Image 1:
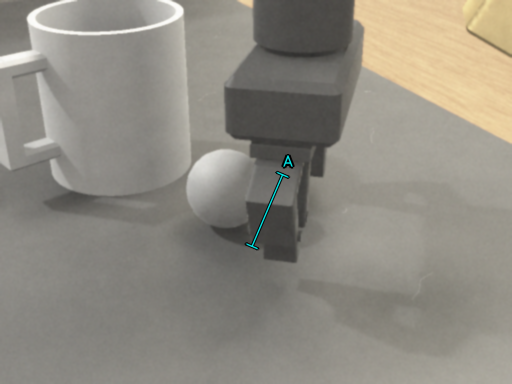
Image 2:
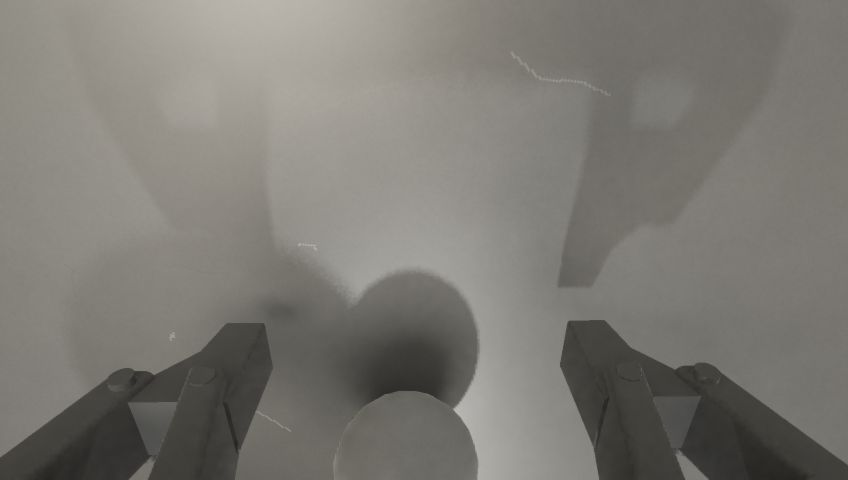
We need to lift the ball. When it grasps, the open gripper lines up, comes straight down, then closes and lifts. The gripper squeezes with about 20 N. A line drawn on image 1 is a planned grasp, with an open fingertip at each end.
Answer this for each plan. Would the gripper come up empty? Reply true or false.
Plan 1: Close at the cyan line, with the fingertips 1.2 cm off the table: true
